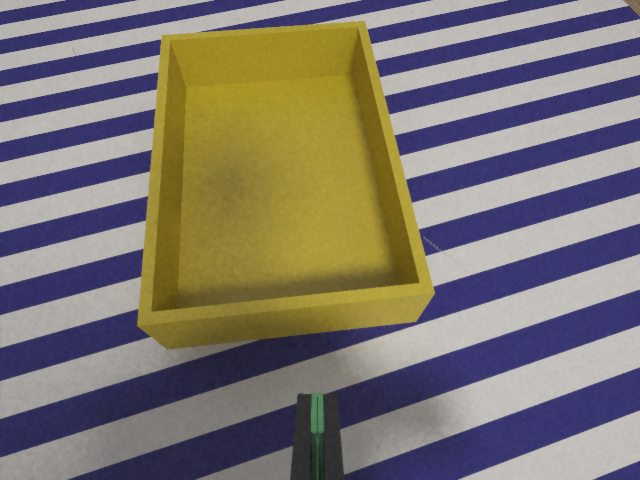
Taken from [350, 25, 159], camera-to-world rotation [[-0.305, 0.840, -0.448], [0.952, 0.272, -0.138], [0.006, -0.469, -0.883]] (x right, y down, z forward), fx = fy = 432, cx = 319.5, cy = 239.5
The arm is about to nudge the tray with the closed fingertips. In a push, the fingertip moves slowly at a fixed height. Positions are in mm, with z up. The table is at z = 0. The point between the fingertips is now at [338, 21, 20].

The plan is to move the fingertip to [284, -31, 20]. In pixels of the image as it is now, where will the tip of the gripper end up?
[227, 224]

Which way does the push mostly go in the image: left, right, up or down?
up

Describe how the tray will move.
It slides, and turns clockwise by about 15° (seen from above).

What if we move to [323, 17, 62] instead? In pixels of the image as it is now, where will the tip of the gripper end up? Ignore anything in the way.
[320, 327]

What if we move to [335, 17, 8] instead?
[308, 410]

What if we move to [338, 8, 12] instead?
[278, 408]

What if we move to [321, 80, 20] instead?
[524, 428]

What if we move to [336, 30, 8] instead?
[344, 428]
